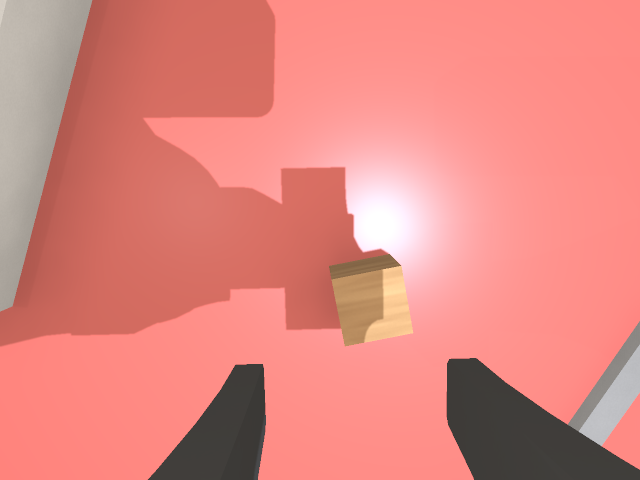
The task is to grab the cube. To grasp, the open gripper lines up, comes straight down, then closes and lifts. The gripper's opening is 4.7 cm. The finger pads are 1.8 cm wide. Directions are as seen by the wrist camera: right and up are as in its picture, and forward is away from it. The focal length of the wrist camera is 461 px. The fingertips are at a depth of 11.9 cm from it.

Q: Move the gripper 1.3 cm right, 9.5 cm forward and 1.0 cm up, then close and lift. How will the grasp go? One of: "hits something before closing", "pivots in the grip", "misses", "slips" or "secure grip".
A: secure grip

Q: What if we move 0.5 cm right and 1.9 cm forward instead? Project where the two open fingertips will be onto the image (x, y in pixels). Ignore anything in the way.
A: (289, 374) and (446, 369)

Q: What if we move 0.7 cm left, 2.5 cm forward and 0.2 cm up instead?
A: (252, 361) and (403, 357)

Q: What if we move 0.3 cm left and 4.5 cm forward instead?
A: (270, 352) and (402, 348)

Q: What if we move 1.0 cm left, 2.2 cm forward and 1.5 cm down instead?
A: (240, 420) and (394, 416)
